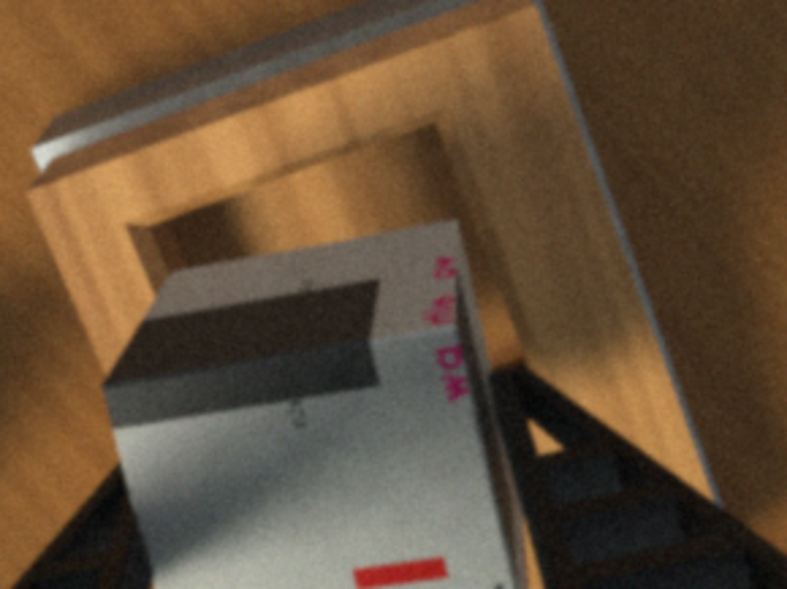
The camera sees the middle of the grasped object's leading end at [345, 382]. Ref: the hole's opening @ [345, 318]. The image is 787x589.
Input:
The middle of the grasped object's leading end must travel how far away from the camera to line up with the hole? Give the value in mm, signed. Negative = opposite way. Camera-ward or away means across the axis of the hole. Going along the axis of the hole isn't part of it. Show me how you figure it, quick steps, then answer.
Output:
Leading end at [345, 382], hole at [345, 318]
Gap along the axis ≈ 11.1 mm
Pushed straight in, it lands at [345, 334]
Its miss has a component of 16.1 px further from the camera
Scale that way ≈ 7.54 px/mm
Offset = 16.1 / 7.54 = 2.1 mm
Answer: -2.1
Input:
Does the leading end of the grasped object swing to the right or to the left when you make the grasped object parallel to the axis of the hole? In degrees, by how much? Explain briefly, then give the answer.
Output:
Leading end at [345, 382]
20 mm back along its center line: [324, 489]
If it were straight, that would be at [347, 494]
The difference has a component of 22.7 px to the left
At about 10.34 px/mm, that's 22.7 / 10.34 = 2.2 mm
Its back end leans asin(2.2 / 20) = 6° that way, so its leading end points to the right
Answer: 6° left
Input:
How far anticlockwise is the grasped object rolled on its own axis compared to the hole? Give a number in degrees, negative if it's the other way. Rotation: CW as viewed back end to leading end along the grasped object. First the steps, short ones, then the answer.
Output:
Across its leading end, its midline runs from [207, 405] to [489, 358]
Matched to the hole, that would run from [212, 421] to [484, 341]
So it's rolled about 7° clockwise
Answer: -7
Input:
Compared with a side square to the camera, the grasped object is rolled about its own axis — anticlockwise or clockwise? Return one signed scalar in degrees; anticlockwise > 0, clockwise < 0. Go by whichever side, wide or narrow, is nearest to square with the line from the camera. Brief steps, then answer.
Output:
Across its leading end, its midline runs from [207, 405] to [489, 358]
Square to the camera, that would run from [205, 348] to [490, 416]
So it's rolled about 24° anticlockwise
Answer: +24
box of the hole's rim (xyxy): [145, 126, 541, 500]
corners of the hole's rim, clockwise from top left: [145, 232], [437, 126], [541, 402], [257, 500]
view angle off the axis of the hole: 27°
